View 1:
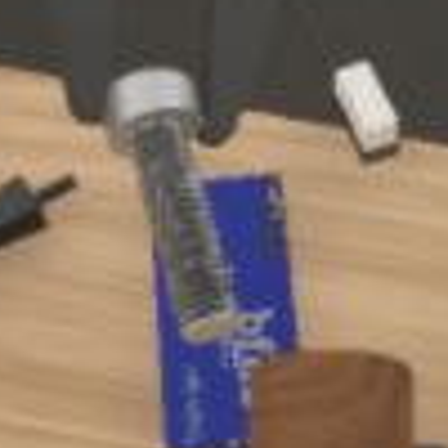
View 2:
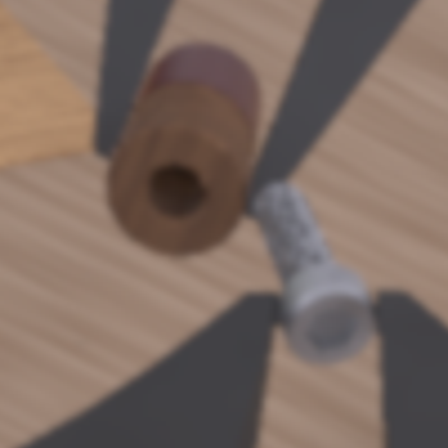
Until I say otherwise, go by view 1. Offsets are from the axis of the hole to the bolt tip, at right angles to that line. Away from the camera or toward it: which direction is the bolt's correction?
Away from the camera.

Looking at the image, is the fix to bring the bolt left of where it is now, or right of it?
The fix is to bring it right.

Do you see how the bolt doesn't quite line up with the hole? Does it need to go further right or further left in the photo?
It needs to go further right.

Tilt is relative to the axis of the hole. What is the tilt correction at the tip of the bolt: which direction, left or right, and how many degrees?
Left, 16°

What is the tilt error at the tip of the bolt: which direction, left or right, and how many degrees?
Right, 16°

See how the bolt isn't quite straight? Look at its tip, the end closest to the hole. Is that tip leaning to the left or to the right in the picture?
Right
